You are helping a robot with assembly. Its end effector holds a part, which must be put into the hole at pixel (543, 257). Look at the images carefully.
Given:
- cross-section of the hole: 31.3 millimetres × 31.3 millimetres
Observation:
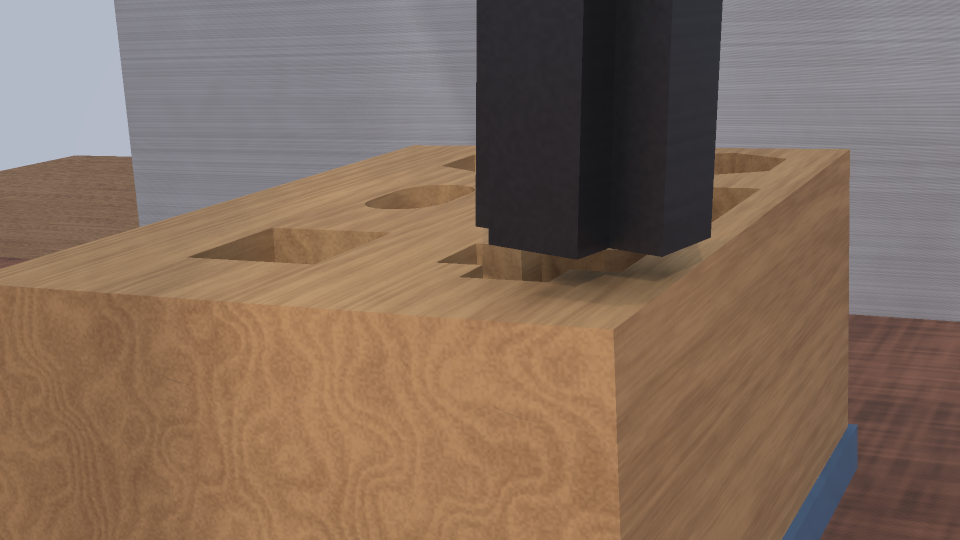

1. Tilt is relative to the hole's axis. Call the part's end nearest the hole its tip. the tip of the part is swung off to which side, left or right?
left

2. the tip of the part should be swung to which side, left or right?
right

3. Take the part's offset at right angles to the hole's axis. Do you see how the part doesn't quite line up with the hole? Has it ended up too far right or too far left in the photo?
It's ended up too far right.

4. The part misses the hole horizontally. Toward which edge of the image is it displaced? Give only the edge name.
right

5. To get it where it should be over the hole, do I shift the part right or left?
left

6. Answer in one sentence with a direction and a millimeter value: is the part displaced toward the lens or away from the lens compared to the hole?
It is displaced 17.4 mm toward the lens.
